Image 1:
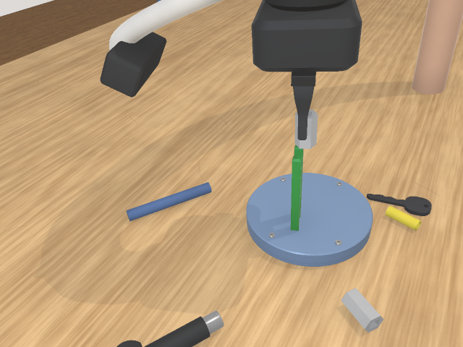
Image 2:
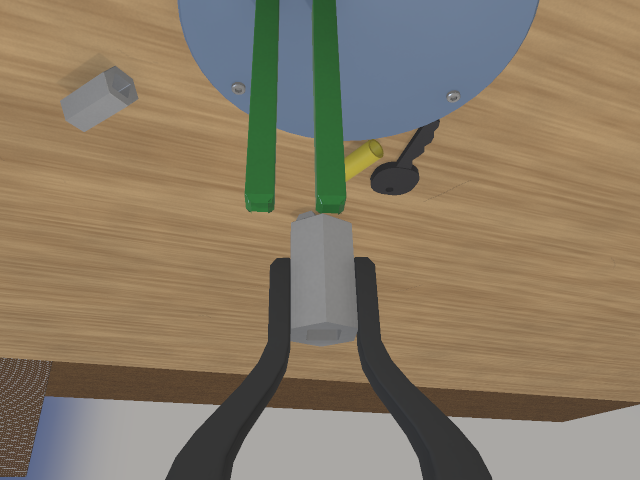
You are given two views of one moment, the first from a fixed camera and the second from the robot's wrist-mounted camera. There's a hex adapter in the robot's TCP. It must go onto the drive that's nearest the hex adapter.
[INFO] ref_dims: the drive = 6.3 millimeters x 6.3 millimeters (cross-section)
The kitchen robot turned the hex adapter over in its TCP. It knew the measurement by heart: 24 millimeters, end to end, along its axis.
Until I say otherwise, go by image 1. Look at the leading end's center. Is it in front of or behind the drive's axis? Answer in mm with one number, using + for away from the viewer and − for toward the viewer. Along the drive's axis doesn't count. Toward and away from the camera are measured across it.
-2
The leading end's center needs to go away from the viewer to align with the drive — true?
Yes
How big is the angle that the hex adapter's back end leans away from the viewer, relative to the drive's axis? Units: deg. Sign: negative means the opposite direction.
0
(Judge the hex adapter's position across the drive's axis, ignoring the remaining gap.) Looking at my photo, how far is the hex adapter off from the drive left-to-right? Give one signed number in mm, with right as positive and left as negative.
+5 mm
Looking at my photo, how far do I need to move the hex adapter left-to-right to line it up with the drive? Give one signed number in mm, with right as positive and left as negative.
-5 mm
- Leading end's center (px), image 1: (305,144)
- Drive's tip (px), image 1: (299,145)
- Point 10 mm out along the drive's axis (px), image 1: (299,133)
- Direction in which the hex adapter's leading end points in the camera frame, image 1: [0.08, 0.81, 0.57]
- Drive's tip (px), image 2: (330,208)
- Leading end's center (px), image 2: (320,230)
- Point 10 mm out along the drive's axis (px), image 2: (332,249)
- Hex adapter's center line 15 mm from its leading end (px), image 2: (322,292)
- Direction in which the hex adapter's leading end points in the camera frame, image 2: [-0.03, -0.87, 0.49]
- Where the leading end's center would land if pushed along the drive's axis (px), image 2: (320,219)
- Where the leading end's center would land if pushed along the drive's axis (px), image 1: (305,147)
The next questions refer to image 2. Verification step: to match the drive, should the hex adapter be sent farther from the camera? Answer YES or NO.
NO
